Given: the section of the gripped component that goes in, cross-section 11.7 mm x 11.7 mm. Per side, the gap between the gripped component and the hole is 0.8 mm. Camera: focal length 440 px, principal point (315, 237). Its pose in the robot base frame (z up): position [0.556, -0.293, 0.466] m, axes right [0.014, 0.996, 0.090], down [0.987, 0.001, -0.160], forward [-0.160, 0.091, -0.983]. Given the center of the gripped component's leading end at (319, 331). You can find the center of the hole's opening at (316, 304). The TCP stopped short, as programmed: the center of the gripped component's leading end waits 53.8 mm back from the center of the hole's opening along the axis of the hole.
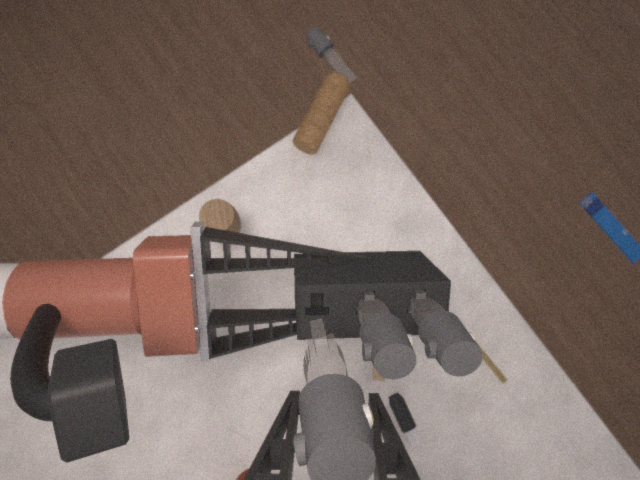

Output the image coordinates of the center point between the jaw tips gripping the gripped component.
(334, 397)
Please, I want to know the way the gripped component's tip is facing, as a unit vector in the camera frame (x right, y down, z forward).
[-0.07, -0.27, 0.96]
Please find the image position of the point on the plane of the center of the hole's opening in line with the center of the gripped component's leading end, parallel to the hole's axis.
(311, 284)
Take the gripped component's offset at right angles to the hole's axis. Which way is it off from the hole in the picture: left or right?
Left
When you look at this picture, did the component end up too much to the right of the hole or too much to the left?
left
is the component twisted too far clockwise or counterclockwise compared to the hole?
counterclockwise
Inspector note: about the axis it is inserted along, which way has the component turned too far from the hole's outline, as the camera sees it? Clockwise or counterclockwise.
counterclockwise
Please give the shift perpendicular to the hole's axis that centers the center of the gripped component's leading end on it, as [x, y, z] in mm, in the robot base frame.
[10.4, 3.3, -4.7]
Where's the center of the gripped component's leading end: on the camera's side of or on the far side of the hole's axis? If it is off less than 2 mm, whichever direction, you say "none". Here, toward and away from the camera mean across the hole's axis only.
Camera's side
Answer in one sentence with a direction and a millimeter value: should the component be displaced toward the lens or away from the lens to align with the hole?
It should be displaced 11.8 mm away from the lens.
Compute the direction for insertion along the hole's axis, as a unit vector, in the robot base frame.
[-0.42, 0.02, -0.91]
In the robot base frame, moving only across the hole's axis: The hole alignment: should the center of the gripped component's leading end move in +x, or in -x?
+x
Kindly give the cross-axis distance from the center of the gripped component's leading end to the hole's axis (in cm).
1.19 cm
